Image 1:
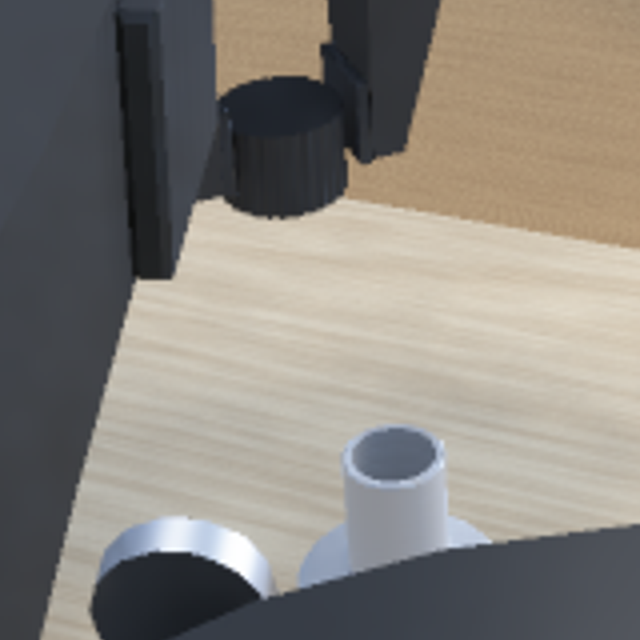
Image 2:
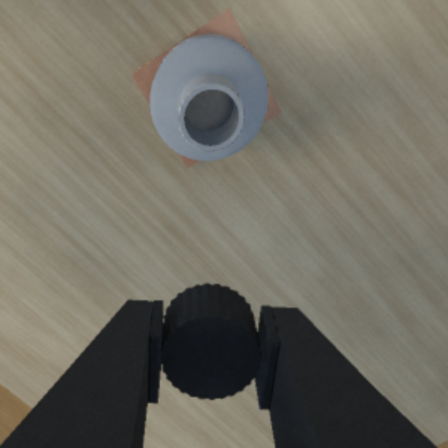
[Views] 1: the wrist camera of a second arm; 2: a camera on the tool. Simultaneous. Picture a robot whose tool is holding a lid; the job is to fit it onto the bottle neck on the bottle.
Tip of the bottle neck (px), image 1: (393, 454)
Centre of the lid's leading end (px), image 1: (284, 185)
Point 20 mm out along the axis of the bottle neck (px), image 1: (387, 344)
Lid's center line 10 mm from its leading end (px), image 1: (280, 131)
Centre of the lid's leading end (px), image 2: (208, 323)
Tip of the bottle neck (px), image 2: (211, 118)
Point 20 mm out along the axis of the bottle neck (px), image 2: (214, 136)
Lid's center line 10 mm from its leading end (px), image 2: (209, 347)
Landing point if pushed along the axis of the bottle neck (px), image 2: (205, 274)
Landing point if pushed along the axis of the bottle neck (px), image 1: (294, 319)
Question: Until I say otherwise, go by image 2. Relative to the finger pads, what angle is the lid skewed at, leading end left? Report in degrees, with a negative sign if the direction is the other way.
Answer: +0.1
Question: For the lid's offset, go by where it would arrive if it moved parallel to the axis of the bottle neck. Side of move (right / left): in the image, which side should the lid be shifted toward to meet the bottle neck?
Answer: Right
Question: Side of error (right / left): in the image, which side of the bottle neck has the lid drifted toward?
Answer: Left
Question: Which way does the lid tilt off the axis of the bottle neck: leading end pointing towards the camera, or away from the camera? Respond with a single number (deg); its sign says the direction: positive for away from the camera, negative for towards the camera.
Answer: +0.2
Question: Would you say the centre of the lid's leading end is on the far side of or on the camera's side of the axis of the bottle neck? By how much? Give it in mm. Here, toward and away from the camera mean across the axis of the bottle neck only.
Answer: Far side, 40.9 mm
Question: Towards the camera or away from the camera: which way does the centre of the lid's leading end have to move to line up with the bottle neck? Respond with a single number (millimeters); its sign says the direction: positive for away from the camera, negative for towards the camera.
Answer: -40.9
